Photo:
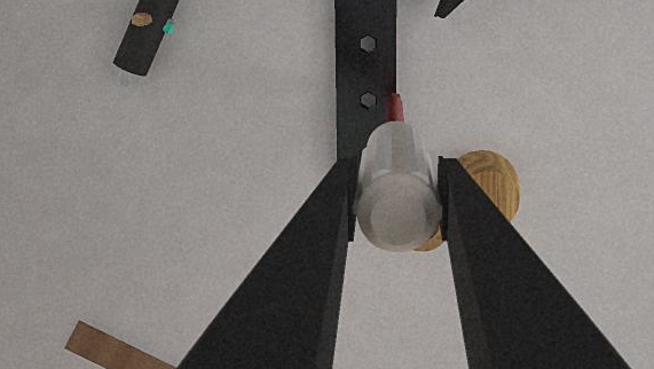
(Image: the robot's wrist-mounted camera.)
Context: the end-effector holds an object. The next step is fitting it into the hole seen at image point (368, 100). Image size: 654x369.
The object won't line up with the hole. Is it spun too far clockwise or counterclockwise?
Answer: It's spun 18° too far counterclockwise.
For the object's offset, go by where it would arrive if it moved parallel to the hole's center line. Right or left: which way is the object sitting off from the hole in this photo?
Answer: right
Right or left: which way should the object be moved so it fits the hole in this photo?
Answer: left
